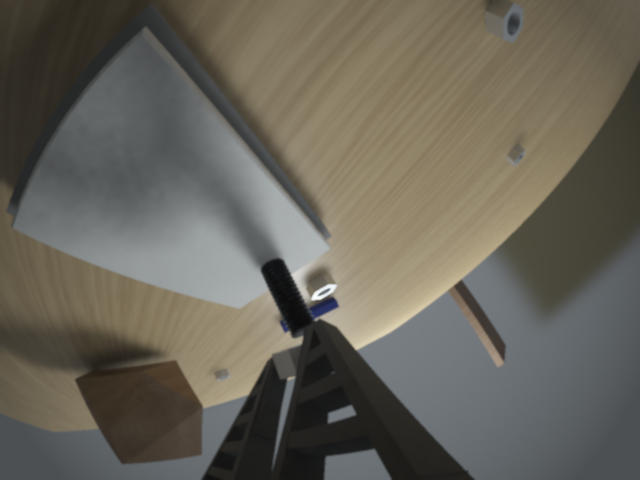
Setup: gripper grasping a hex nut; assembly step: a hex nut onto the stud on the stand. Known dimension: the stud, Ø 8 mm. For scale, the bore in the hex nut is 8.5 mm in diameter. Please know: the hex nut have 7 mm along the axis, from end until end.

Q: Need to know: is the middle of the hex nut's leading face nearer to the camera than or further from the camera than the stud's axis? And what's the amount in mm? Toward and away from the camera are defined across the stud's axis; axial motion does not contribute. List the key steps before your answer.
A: Leading end at x=299, y=344, stud at x=305, y=332
Gap along the axis ≈ 2.6 mm
Pushed straight on, it lands at x=294, y=335
Its miss has a component of 1.1 px nearer to the camera
Scale that way ≈ 0.78 px/mm
Offset = 1.1 / 0.78 = 1.4 mm
Answer: nearer, 1.4 mm

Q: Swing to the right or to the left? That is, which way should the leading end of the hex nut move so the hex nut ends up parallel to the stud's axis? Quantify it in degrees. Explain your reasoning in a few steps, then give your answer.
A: Leading end at x=299, y=344
10 mm back along its center line: x=313, y=381
If it were straight, that would be at x=317, y=379
The difference has a component of 5.1 px to the left
At about 4.04 px/mm, that's 5.1 / 4.04 = 1.3 mm
Its rear end leans asin(1.3 / 10) = 7° that way, so its leading end points to the right
Answer: left, 7°

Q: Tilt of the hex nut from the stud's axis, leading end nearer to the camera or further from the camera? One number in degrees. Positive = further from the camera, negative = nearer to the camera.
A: -8

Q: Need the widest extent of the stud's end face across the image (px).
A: 29 px

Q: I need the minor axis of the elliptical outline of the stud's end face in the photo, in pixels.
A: 6 px

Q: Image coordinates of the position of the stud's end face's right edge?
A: x=318, y=325

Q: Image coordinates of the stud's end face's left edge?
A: x=292, y=338

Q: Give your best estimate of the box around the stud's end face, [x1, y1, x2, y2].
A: [292, 324, 318, 338]

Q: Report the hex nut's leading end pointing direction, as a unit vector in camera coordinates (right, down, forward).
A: [-0.35, -0.86, 0.36]

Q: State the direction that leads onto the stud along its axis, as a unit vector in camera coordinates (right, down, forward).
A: [-0.46, -0.75, 0.47]
